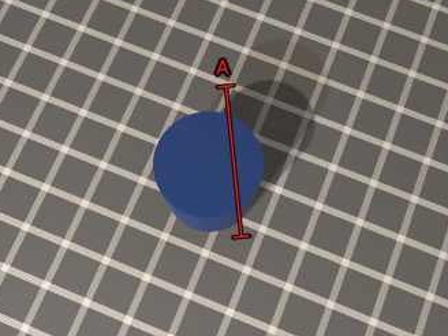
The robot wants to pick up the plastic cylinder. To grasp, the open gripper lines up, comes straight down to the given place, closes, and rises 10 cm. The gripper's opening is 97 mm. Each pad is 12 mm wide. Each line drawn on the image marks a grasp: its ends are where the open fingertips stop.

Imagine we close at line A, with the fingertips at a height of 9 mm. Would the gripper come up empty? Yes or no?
No
